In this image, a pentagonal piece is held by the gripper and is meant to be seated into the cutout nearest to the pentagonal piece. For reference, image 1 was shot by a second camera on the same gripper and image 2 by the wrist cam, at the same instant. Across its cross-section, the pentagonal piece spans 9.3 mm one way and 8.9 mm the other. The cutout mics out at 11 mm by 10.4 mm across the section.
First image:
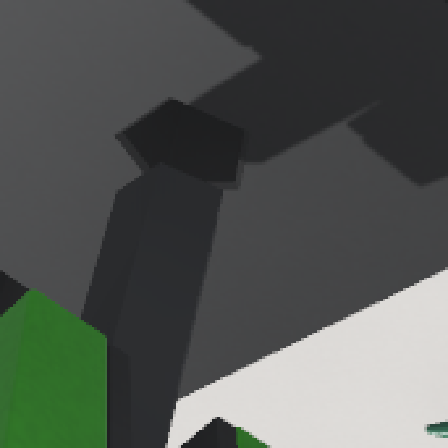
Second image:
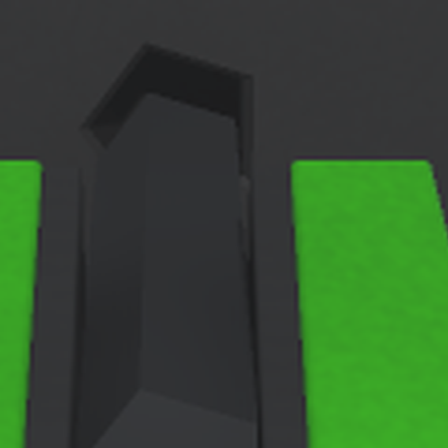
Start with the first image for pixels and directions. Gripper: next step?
It's lined up and straight, so push it straight in.
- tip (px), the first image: (173, 202)
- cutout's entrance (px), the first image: (185, 150)
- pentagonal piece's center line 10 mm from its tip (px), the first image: (150, 294)
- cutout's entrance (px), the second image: (174, 130)
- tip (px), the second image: (172, 161)
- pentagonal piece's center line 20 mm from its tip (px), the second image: (172, 286)
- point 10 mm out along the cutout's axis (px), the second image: (175, 184)
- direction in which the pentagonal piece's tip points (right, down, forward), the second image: [0.00, -0.30, 0.95]
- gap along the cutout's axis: 6.0 mm
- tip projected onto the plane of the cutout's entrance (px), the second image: (172, 130)
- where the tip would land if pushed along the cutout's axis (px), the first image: (186, 150)
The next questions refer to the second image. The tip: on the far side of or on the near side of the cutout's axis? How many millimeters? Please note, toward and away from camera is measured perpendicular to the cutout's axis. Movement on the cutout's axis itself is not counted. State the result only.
0.0 mm
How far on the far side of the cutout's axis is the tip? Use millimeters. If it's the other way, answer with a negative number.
0.0
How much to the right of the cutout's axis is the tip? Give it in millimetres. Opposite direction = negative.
-0.1
